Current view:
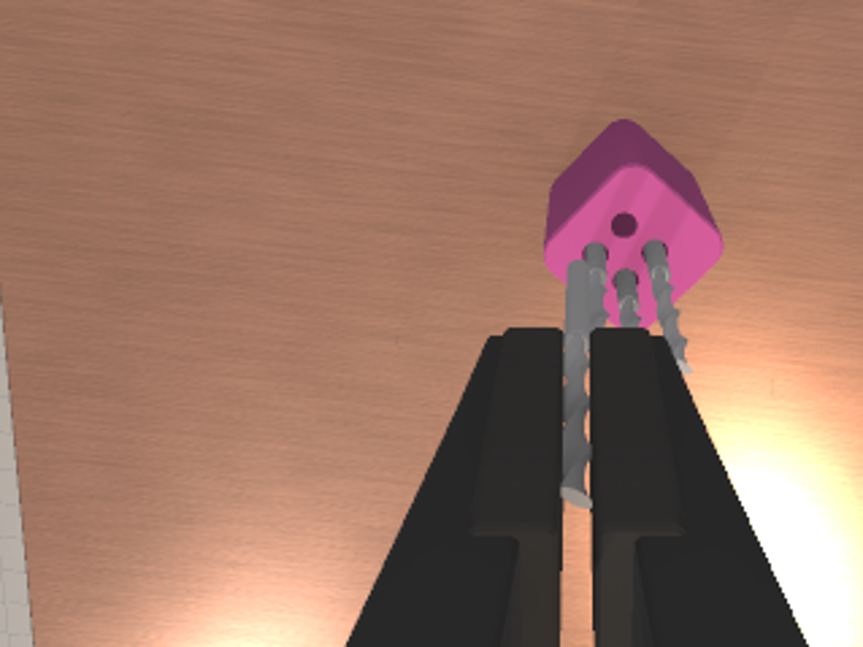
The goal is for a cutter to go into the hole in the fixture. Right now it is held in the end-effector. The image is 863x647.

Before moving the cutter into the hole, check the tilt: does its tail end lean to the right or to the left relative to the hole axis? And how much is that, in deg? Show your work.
Leading end at [578, 269]
50 mm back along its center line: [577, 406]
If it were straight, that would be at [578, 404]
The difference has a component of 1.3 px to the left
At about 6.98 px/mm, that's 1.3 / 6.98 = 0.2 mm
Its tail end leans asin(0.2 / 50) = 0° that way
So: 0 degrees
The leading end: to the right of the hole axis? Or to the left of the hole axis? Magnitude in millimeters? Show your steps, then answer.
Leading end at [578, 269], hole at [624, 225]
Gap along the axis ≈ 24.3 mm
Pushed straight in, it lands at [578, 227]
Its miss has a component of 45.6 px to the left
Scale that way ≈ 4.41 px/mm
Offset = 45.6 / 4.41 = 10.3 mm
So: left, 10.3 mm
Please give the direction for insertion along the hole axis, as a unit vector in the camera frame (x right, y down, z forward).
[0.00, -0.30, 0.95]
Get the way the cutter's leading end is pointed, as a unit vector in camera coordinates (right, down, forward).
[0.01, -0.30, 0.95]
